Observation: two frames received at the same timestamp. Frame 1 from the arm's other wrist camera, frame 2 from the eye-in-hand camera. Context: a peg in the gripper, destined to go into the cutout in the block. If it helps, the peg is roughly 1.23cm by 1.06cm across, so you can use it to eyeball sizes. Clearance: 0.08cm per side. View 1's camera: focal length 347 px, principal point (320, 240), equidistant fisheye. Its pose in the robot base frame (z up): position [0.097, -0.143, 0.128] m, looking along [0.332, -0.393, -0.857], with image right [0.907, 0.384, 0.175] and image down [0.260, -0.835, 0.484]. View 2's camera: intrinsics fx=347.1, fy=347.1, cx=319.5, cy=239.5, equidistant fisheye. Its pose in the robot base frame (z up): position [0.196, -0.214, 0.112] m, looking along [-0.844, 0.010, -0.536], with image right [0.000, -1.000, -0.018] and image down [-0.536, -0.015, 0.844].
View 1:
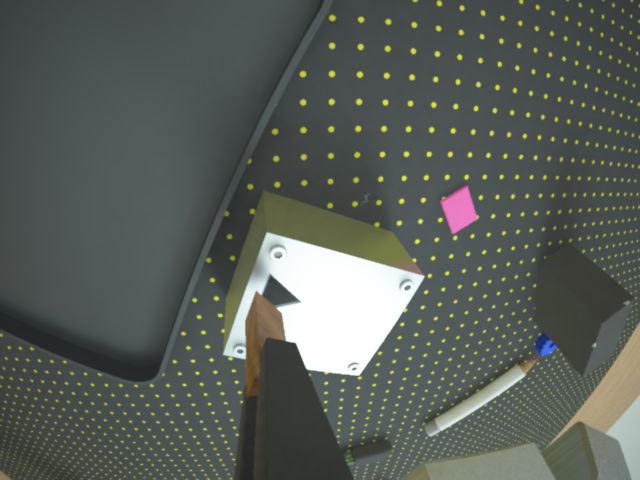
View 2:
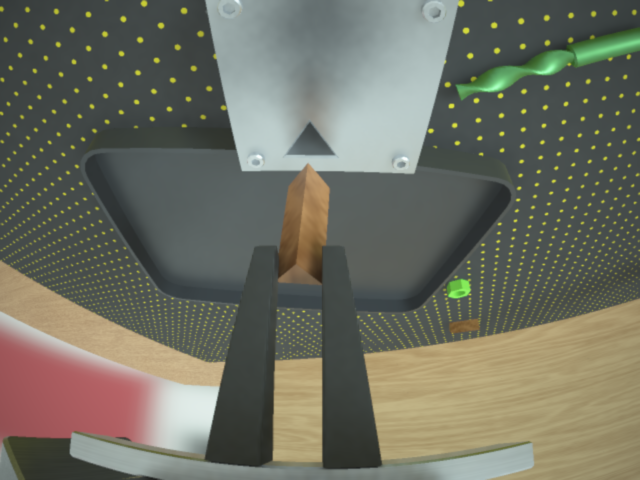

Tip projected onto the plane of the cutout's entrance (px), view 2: (309, 159)
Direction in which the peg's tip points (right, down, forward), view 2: [0.07, -0.85, 0.52]
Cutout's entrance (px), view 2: (310, 146)
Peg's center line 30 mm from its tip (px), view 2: (298, 272)
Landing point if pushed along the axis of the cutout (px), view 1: (260, 292)
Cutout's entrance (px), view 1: (275, 296)
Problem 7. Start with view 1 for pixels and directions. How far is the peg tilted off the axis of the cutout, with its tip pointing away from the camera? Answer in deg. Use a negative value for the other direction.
3
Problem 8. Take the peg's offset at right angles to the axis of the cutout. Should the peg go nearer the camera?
No
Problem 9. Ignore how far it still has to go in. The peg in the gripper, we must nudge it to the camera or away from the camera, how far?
Away from the camera, 2 mm.
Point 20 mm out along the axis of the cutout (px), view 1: (281, 338)
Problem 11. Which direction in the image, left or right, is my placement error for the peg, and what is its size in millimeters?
Left, 5 mm
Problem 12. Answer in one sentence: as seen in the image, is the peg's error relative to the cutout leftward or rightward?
Its error is leftward.
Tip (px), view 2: (308, 179)
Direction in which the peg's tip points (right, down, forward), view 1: [-0.18, -0.44, 0.88]
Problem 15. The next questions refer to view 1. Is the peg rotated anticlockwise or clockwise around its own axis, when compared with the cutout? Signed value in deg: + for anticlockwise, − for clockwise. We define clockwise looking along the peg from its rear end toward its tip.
0
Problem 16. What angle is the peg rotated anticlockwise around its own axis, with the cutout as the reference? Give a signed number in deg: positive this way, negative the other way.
0
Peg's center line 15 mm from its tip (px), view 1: (263, 340)
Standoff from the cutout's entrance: 8 mm
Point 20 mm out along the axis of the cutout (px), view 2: (307, 198)
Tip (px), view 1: (261, 308)
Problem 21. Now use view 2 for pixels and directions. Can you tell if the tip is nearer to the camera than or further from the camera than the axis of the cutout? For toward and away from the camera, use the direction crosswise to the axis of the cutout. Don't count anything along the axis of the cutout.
Further
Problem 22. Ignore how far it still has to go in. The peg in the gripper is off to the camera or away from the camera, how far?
Away from the camera, 6 mm.
